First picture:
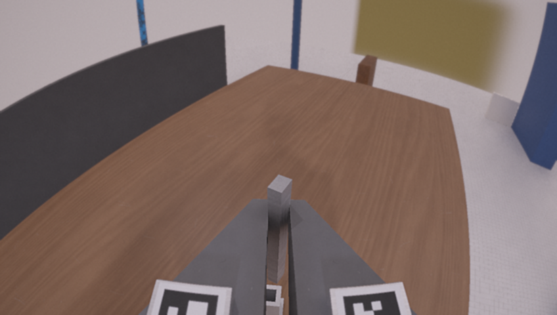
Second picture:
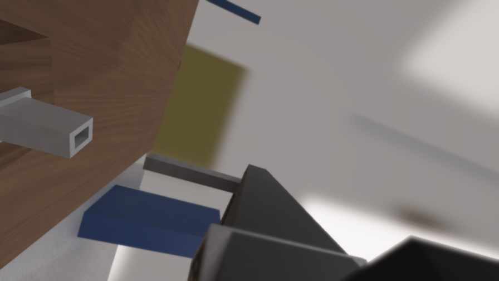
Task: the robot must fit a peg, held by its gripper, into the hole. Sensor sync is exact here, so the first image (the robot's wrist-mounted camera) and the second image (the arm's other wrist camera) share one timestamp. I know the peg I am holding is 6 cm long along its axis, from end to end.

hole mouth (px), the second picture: (82, 137)
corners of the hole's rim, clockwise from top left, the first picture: (266, 288), (276, 289), (275, 302), (264, 301)
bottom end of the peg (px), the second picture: (147, 160)
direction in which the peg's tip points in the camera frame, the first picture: [-0.03, 0.81, 0.59]
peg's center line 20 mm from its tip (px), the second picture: (196, 174)
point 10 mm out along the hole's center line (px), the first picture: (271, 287)
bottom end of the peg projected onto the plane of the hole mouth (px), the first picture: (275, 295)
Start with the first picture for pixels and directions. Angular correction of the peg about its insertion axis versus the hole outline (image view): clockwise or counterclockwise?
counterclockwise
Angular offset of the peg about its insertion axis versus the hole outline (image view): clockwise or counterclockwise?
clockwise
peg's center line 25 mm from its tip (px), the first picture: (277, 247)
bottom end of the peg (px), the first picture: (276, 276)
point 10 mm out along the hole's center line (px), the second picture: (111, 145)
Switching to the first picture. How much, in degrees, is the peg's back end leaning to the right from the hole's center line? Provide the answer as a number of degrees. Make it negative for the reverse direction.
0.0
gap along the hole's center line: 23.2 mm
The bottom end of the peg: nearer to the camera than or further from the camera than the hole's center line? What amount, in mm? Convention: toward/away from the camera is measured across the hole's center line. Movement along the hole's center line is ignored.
nearer, 0.2 mm
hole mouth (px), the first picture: (270, 295)
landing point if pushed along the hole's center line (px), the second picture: (81, 142)
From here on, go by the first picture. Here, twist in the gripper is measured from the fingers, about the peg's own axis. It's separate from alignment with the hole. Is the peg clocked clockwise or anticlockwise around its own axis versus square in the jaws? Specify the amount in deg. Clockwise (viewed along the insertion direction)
clockwise, 28.7°
